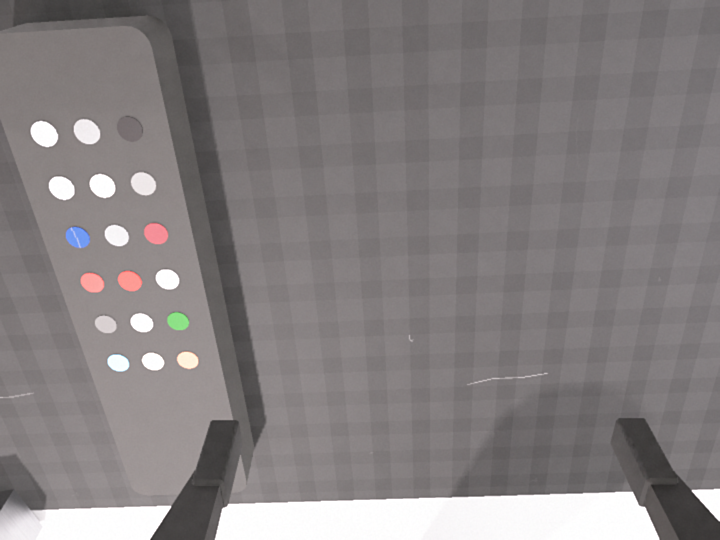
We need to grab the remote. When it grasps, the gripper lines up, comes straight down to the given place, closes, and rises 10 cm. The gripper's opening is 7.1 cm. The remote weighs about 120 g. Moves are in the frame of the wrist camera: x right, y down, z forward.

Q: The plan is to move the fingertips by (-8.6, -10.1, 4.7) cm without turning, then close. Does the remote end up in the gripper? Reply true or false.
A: false
